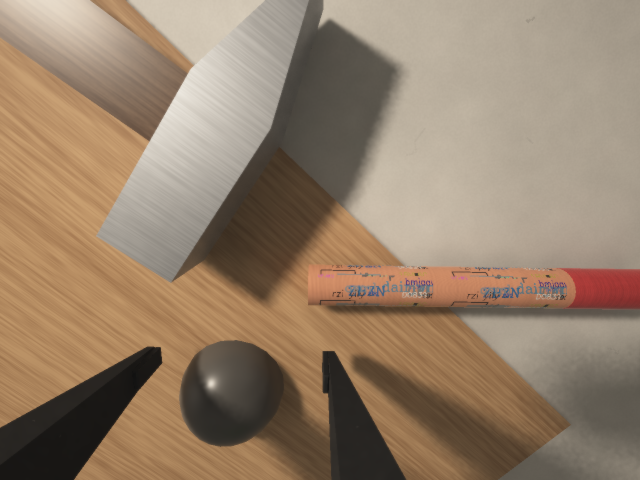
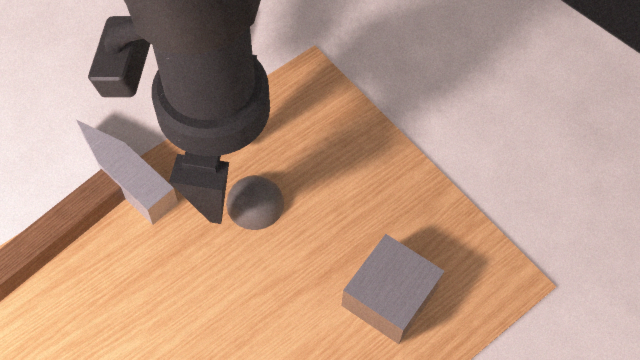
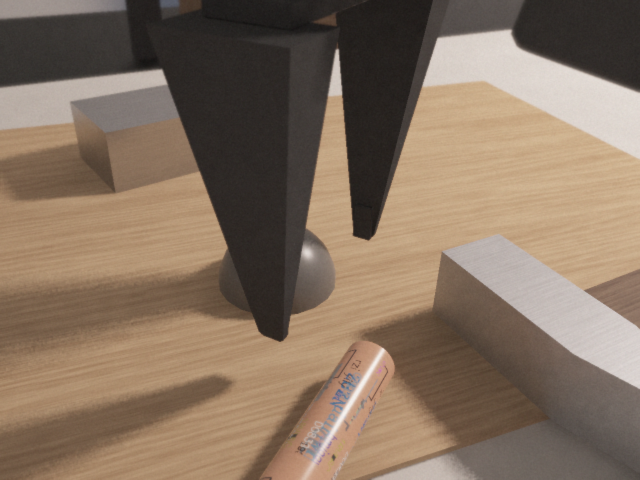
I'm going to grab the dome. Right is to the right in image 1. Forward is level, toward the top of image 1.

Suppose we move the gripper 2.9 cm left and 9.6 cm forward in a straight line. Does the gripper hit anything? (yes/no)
yes
